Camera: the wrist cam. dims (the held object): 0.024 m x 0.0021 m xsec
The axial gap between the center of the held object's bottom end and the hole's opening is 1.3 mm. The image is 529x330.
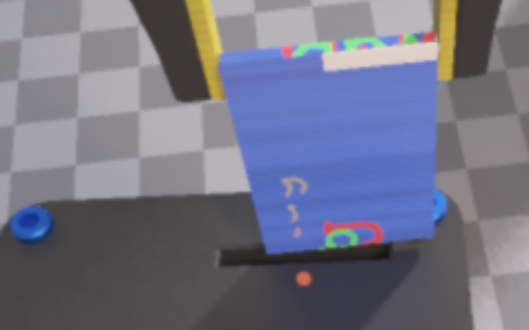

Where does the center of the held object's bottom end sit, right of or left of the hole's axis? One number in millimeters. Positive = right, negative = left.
6.8

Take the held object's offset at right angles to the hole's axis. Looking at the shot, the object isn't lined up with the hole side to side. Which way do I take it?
Left

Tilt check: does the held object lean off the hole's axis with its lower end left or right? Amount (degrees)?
right, 1 deg

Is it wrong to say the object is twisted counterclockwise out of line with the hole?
No

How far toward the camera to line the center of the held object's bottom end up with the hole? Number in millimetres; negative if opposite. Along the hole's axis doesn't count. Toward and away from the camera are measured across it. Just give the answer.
0.1

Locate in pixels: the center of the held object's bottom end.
[349, 240]

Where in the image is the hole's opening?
[303, 252]

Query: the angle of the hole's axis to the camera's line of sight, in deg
38 deg

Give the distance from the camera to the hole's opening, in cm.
12.1 cm

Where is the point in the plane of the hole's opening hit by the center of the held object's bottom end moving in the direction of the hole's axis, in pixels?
[350, 246]

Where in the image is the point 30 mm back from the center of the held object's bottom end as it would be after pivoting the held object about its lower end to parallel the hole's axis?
[334, 68]

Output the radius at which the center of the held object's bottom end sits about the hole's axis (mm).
6.8 mm
